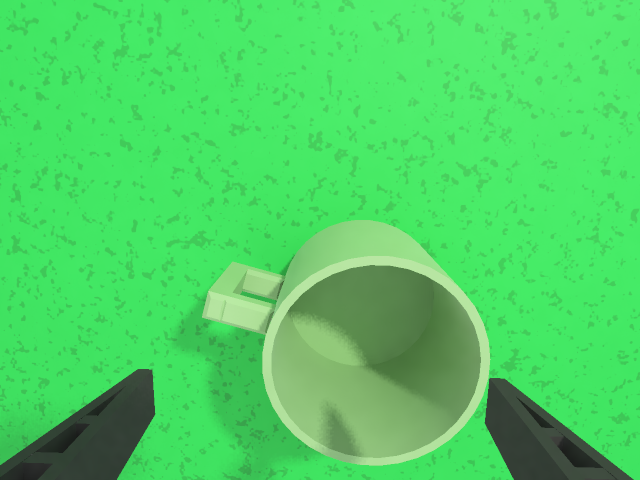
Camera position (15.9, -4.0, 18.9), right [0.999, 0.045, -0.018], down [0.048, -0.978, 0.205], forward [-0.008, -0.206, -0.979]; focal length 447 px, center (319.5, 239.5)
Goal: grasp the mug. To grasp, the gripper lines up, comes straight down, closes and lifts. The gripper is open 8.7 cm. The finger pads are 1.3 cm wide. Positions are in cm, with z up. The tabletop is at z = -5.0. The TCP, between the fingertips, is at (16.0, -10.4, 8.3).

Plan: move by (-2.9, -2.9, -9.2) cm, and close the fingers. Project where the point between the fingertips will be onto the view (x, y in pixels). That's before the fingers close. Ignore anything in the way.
(260, 342)

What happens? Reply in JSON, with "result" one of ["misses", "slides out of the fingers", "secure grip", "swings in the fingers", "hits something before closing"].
{"result": "secure grip"}

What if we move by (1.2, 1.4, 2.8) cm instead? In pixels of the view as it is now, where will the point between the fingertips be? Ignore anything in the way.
(383, 415)

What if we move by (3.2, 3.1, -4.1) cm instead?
(422, 249)
